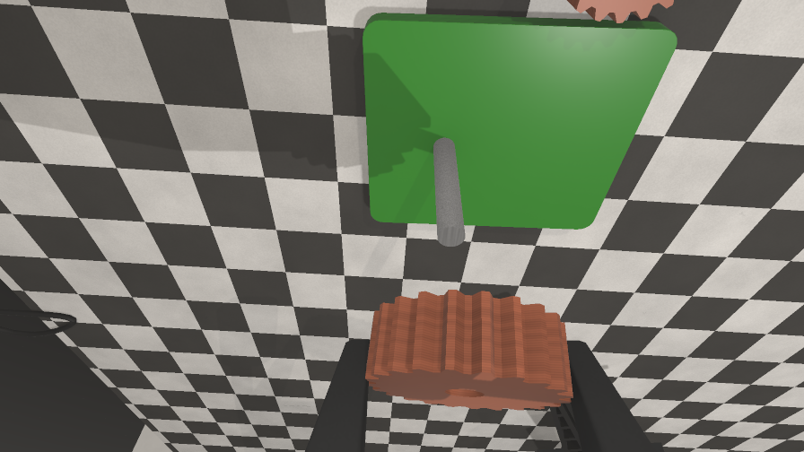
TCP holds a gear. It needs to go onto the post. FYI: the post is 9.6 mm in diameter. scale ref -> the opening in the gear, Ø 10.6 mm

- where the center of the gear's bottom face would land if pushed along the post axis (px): [457, 242]
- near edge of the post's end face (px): [450, 227]
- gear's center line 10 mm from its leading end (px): [464, 361]
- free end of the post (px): [451, 237]

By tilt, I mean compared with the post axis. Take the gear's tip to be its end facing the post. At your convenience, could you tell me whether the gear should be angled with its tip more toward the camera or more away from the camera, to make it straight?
Away

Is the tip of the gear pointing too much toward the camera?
Yes
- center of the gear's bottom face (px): [465, 326]

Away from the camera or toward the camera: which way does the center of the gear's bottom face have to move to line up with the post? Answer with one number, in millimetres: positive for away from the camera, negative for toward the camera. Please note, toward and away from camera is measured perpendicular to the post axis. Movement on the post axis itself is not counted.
-3
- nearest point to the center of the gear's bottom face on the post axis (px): [458, 320]
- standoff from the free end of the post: 34 mm
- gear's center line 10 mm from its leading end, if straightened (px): [468, 358]
